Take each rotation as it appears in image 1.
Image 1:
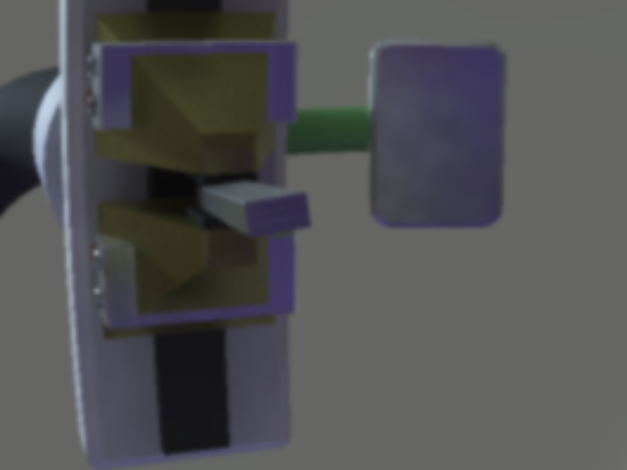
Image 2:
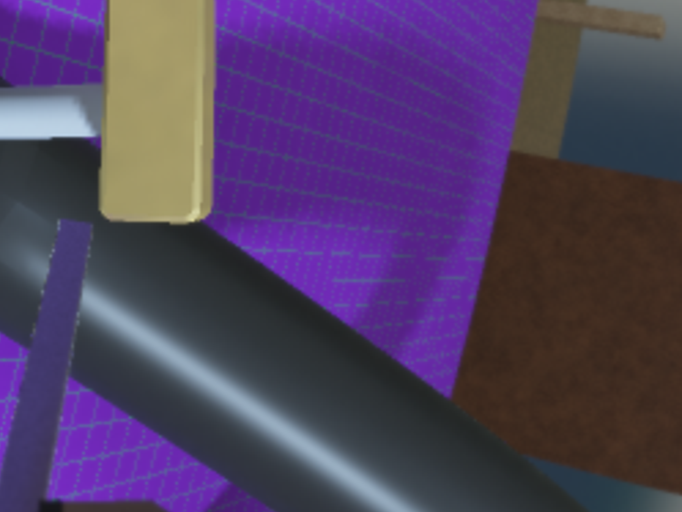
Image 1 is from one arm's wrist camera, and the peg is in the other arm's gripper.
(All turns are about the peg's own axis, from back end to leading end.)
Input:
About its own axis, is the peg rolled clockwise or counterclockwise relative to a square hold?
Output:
Counterclockwise
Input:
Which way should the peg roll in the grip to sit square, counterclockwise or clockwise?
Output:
Clockwise
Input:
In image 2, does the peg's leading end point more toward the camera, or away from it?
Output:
Away
